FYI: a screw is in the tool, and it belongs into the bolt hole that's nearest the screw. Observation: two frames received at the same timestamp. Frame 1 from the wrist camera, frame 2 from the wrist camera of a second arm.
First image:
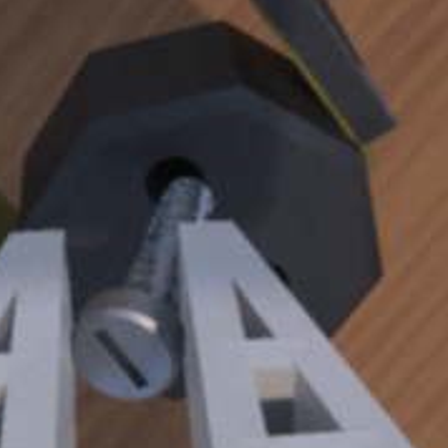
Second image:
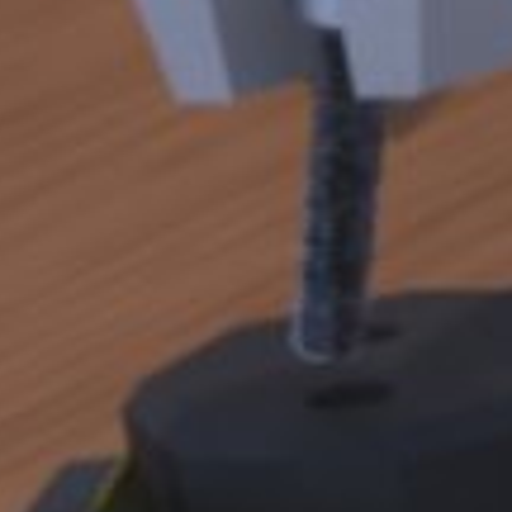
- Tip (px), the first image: (189, 198)
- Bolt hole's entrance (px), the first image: (174, 183)
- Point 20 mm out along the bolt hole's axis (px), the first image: (189, 294)
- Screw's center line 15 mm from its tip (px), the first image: (154, 281)
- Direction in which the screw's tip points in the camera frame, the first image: [0.25, -0.55, 0.80]
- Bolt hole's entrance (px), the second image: (349, 395)
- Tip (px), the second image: (327, 347)
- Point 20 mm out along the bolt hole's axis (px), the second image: (307, 99)
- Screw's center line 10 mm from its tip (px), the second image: (341, 207)
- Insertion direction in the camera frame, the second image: [0.12, 0.95, 0.30]
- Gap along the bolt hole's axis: 3.3 mm
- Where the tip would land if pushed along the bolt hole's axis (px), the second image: (334, 394)
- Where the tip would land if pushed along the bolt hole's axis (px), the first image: (186, 182)
